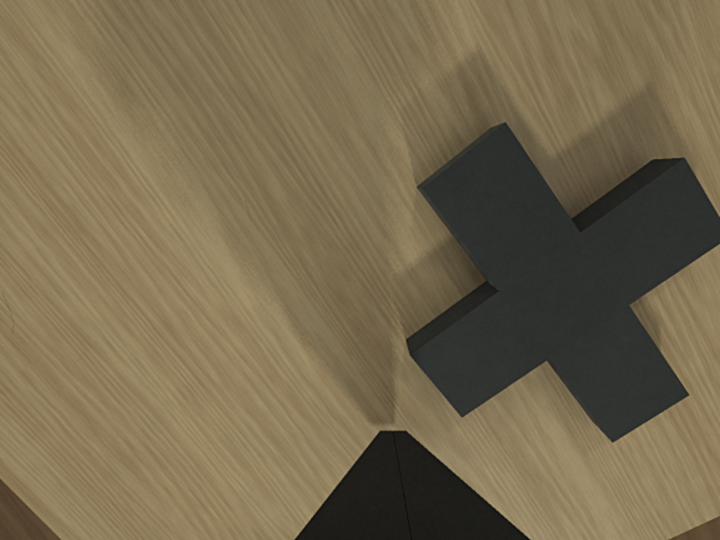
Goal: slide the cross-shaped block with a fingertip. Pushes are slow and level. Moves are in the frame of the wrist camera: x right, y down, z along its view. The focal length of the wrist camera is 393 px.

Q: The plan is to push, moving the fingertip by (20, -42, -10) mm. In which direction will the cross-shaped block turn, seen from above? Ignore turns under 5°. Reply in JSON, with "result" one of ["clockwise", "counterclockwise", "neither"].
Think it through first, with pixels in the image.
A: The push goes from (392, 445) to (455, 328).
In the image, it goes mostly up.
The center of mass is at (554, 292).
The push's line passes left of the center of mass.
Pushing up, left of the center of mass, turns it clockwise.
Answer: {"result": "clockwise"}
